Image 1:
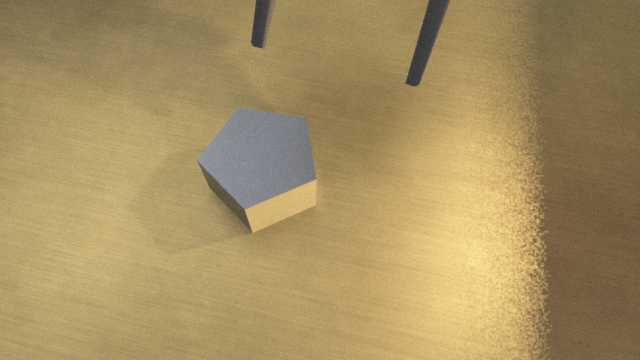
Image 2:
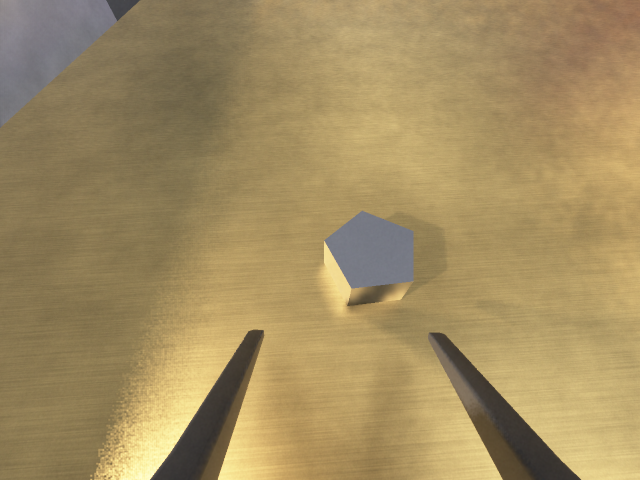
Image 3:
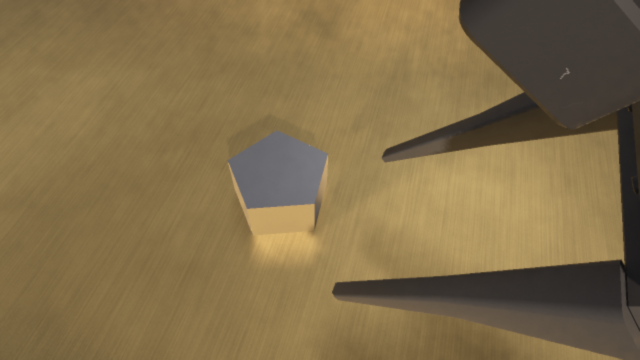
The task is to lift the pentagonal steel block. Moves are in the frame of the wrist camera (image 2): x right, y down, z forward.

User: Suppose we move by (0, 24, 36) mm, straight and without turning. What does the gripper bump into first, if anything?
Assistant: The table

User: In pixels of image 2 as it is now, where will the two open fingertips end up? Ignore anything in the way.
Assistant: (278, 351) and (402, 353)

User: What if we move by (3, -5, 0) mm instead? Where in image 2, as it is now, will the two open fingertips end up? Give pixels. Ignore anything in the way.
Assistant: (271, 322) and (435, 325)

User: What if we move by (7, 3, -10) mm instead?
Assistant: (276, 348) and (455, 351)

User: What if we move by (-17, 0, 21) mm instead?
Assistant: (241, 318) and (380, 320)

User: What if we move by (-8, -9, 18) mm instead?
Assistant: (257, 303) and (398, 305)

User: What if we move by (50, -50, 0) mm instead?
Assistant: (371, 223) and (537, 225)

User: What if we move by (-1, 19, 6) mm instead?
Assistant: (265, 368) and (421, 371)

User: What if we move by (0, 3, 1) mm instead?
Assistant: (264, 338) and (427, 341)
